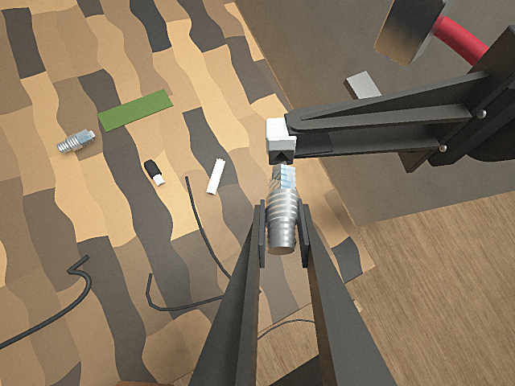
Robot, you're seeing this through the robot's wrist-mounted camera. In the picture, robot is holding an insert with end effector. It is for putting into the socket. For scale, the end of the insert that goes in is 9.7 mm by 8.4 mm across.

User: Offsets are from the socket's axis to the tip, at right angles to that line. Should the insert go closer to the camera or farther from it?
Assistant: Farther
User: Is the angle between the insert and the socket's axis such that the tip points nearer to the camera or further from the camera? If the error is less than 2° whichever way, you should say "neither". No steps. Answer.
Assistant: Further
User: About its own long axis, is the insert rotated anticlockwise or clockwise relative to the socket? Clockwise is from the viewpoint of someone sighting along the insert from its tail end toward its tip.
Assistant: Clockwise
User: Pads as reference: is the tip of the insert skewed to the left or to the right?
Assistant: Right
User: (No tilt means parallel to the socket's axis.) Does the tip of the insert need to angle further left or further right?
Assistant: Further left
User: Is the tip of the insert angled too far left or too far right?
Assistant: Too far right
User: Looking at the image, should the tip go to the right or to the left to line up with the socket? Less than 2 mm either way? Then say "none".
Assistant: none
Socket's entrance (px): [281, 157]
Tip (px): [281, 165]
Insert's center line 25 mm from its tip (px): [281, 203]
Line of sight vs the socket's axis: 57.6°
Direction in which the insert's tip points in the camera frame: [0.05, -0.88, 0.46]
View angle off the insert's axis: 56.0°
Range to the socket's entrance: 15.9 cm
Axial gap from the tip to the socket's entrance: 6.5 mm
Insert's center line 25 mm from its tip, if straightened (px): [283, 204]
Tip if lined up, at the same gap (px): [281, 167]
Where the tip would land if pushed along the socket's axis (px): [281, 156]
